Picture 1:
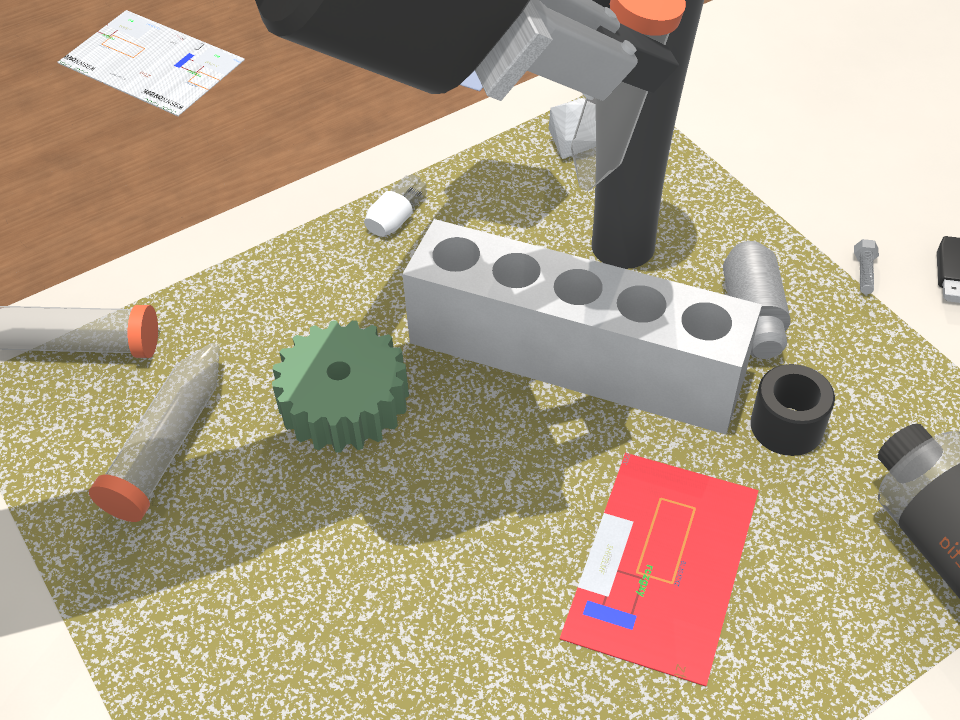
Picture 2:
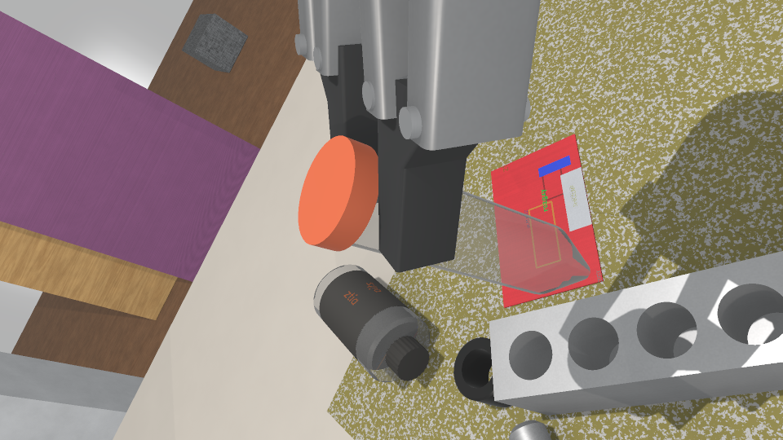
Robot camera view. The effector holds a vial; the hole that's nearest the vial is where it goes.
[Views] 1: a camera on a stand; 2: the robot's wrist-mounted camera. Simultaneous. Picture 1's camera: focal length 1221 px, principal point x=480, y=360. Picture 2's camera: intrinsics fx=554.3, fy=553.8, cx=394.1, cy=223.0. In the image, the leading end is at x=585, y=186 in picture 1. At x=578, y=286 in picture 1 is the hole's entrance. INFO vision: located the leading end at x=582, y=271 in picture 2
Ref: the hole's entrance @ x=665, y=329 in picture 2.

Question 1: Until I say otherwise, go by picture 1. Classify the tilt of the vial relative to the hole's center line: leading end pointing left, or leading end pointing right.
left
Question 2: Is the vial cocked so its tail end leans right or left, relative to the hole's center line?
right
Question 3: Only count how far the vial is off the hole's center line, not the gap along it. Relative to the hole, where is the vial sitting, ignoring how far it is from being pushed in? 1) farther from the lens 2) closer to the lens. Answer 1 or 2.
2
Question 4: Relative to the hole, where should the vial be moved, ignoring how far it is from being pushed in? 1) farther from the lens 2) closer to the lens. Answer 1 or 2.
1
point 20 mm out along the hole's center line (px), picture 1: x=580, y=252
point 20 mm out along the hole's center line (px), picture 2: x=643, y=315
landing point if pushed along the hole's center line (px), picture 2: x=659, y=321
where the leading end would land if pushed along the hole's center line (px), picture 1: x=579, y=293
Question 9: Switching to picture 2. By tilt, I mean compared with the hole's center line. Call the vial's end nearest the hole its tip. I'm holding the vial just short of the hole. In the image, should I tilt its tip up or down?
Down
